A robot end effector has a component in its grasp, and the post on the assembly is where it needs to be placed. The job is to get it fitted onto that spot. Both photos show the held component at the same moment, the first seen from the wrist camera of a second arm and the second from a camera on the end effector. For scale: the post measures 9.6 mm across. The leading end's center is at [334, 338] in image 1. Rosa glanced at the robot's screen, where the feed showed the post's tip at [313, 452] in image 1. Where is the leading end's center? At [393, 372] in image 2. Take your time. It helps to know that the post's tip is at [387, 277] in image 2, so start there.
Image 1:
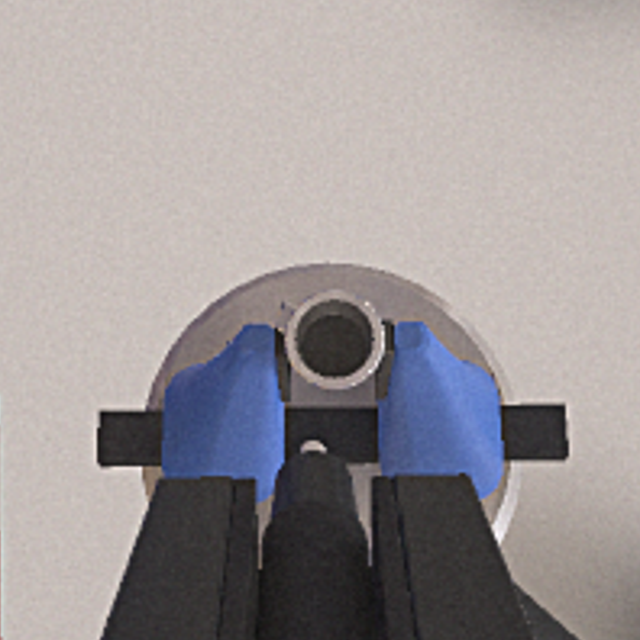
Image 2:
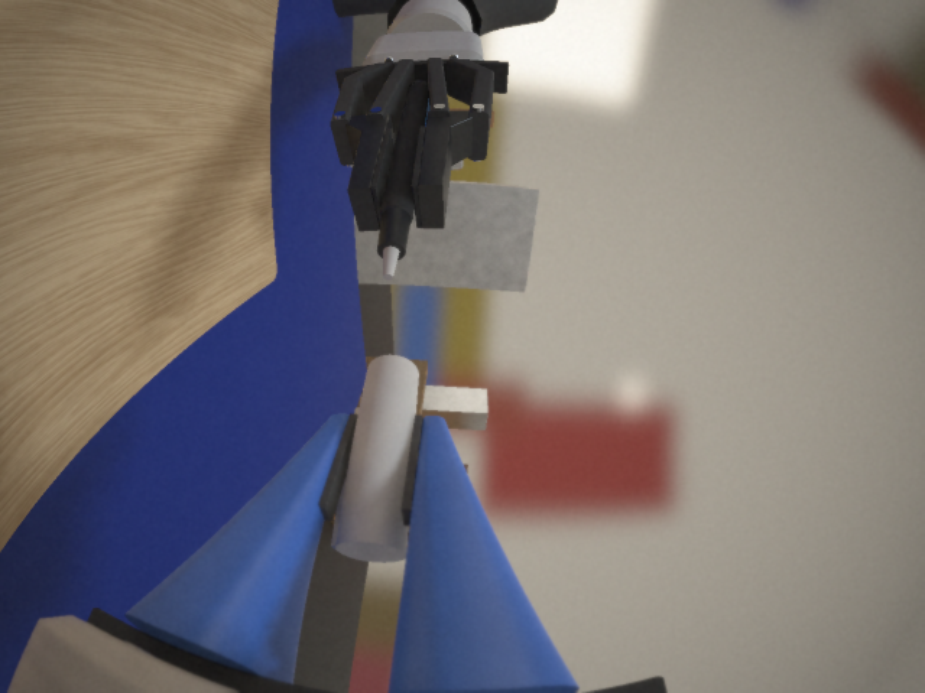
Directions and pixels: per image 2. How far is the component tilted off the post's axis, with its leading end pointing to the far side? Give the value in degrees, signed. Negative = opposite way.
20

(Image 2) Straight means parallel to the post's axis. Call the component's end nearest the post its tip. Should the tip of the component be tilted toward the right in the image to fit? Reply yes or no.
no

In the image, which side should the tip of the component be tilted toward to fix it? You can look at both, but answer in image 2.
Left

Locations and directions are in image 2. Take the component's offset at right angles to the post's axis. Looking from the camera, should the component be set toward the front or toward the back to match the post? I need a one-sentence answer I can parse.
It should be set toward the front.

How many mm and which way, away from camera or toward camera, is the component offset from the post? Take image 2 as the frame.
3.9 mm away from the camera.
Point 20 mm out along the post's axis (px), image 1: [311, 391]
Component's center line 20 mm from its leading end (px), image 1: [334, 343]
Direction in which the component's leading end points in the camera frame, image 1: [-0.04, -0.13, -0.99]
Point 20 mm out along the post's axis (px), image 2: [380, 339]
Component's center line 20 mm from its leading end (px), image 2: [384, 437]
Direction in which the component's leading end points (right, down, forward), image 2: [-0.01, -0.70, 0.72]
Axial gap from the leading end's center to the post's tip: 27.2 mm
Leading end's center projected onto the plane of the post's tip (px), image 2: [400, 286]
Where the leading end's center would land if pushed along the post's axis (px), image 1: [339, 414]

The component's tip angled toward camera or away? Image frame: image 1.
toward

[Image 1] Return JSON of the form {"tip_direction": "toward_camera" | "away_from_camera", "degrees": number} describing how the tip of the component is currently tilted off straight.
{"tip_direction": "toward_camera", "degrees": 21}
